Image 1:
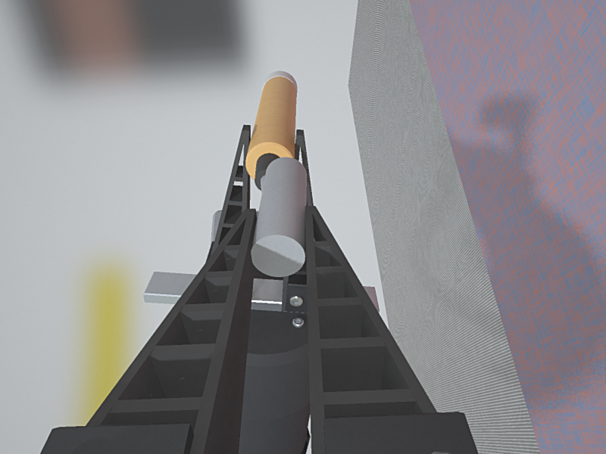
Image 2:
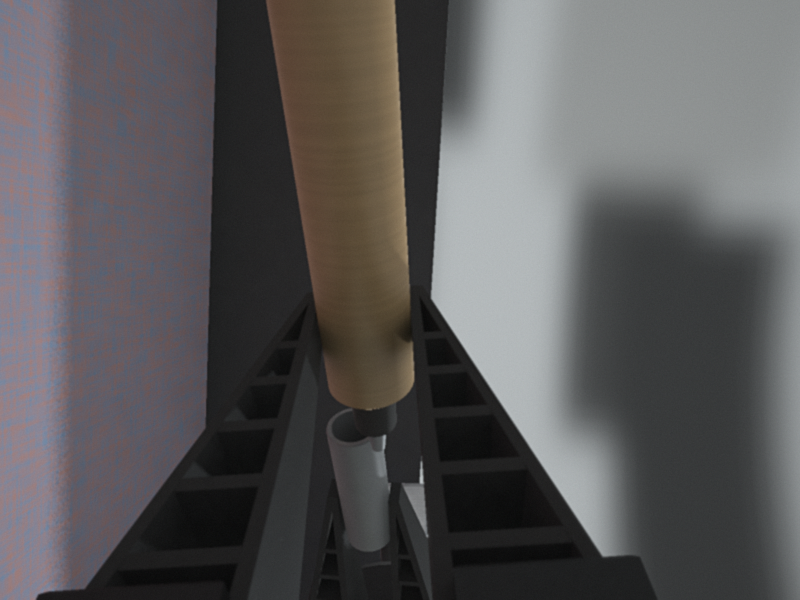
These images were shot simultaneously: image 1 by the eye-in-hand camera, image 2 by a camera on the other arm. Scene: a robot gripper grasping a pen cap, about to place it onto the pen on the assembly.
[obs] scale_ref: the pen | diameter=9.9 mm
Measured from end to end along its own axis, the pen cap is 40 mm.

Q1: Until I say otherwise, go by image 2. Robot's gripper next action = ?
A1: Shift the pen cap 5 mm right and 8 mm to the near side. Then guide it straight on.
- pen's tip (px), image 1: [266, 193]
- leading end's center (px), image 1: [286, 175]
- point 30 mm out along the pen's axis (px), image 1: [258, 252]
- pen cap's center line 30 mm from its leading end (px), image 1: [280, 232]
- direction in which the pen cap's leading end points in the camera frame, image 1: [0.02, -0.58, 0.81]
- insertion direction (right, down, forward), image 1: [0.00, -0.58, 0.81]
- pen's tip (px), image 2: [378, 446]
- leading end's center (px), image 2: [353, 425]
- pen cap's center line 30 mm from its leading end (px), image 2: [366, 507]
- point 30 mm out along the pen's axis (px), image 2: [387, 529]
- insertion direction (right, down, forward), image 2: [-0.05, -0.84, -0.53]
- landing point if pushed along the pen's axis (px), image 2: [353, 424]
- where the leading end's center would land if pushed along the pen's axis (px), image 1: [286, 174]
